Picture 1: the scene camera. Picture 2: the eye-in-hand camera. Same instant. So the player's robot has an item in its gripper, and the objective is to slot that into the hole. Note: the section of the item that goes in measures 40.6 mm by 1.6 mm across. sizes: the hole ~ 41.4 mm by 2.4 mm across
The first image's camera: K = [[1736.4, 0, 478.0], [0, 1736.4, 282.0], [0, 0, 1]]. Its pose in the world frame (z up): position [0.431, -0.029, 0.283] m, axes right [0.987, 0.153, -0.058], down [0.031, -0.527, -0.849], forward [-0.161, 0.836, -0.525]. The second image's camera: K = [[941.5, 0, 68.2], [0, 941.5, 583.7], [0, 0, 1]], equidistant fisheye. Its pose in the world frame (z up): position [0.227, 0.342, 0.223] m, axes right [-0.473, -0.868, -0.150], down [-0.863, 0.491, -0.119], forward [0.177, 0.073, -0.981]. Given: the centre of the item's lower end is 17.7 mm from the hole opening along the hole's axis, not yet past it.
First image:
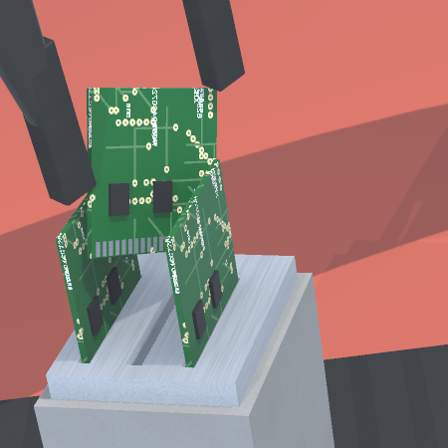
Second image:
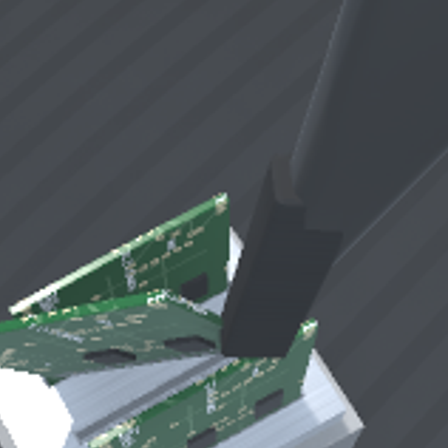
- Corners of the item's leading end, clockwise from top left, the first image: x=87, y=258, x=211, y=246, x=215, y=246, x=92, y=259
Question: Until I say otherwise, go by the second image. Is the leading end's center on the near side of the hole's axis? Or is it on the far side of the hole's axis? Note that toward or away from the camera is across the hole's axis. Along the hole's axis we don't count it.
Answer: Near side
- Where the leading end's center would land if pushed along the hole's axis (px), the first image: x=164, y=312
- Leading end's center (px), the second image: x=156, y=358
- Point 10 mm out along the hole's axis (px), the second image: x=169, y=367
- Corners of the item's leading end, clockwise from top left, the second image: x=56, y=370, x=265, y=338, x=266, y=347, x=57, y=378
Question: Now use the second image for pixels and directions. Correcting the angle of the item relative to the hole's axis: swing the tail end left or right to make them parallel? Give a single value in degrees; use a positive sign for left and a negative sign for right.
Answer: -23.2
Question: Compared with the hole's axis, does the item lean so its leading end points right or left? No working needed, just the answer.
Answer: Right
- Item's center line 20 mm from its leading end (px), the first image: x=154, y=171
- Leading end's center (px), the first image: x=153, y=252
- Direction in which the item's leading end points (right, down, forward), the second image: [0.51, -0.08, 0.86]
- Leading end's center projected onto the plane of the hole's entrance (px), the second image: x=161, y=390
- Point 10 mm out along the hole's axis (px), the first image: x=156, y=283
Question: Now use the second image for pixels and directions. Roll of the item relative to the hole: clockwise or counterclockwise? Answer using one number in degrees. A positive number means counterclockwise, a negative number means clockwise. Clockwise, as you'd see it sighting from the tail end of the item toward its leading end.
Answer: -28.2
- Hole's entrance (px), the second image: x=171, y=385
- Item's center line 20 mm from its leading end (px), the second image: x=101, y=342
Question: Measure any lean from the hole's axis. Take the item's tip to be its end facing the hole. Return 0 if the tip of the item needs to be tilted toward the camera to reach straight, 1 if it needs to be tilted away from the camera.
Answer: 0
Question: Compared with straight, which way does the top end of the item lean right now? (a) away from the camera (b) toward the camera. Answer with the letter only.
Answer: b
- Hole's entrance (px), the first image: x=162, y=317
